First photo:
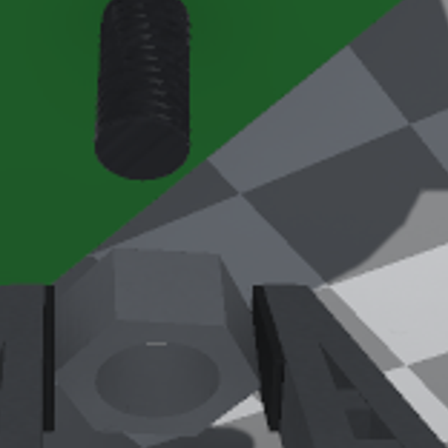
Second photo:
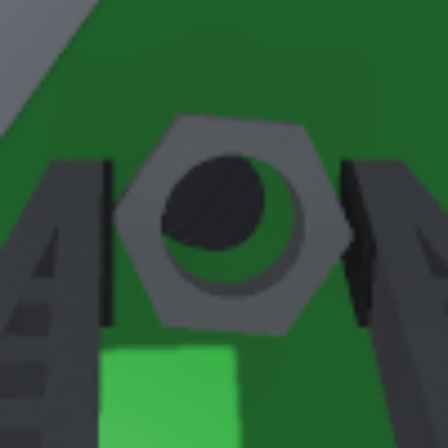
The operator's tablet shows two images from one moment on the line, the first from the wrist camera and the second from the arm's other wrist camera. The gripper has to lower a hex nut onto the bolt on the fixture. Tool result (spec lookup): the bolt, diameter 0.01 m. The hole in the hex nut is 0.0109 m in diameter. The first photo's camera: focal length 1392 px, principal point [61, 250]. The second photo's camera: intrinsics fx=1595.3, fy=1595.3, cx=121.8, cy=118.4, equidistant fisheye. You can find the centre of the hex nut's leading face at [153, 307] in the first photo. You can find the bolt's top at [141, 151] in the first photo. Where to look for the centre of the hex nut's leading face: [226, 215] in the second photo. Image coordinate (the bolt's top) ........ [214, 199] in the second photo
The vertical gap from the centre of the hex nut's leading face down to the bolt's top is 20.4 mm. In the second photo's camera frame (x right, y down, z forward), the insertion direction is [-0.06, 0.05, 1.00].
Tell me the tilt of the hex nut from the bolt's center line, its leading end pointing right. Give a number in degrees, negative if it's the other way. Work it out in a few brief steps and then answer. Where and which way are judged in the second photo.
Leading end at [226, 215]
10 mm back along its center line: [234, 228]
If it were straight, that would be at [242, 217]
The difference has a component of 7.6 px left
At about 13.3 px/mm, that's 7.6 / 13.3 = 0.6 mm
Its back end leans asin(0.6 / 10) = 3° that way, so its leading end points right
=> 3
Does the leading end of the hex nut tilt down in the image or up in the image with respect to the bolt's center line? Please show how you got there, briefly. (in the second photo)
Leading end at [226, 215]
10 mm back along its center line: [234, 228]
If it were straight, that would be at [242, 217]
The difference has a component of 10.9 px down in the image
At about 13.42 px/mm, that's 10.9 / 13.42 = 0.8 mm
Its back end leans asin(0.8 / 10) = 5° that way, so its leading end points up in the image
=> up
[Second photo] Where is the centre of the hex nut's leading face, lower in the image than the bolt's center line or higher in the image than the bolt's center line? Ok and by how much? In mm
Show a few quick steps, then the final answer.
Leading end at [226, 215], bolt at [214, 199]
Gap along the axis ≈ 20.4 mm
Pushed straight on, it lands at [199, 212]
Its miss has a component of 13.4 px down in the image
Scale that way ≈ 10.69 px/mm
Offset = 13.4 / 10.69 = 1.3 mm
=> 1.3 mm lower
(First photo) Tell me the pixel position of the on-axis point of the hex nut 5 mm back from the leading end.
[155, 349]
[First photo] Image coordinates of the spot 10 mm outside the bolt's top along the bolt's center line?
[139, 227]
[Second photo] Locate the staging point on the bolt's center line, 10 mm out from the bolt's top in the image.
[228, 199]
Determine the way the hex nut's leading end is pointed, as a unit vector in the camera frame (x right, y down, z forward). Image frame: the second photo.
[0.00, -0.04, 1.00]
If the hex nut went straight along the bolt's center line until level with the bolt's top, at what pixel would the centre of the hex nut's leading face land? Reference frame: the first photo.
[156, 143]
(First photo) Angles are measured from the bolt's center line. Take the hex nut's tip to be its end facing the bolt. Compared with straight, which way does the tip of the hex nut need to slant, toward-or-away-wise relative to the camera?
Toward the camera
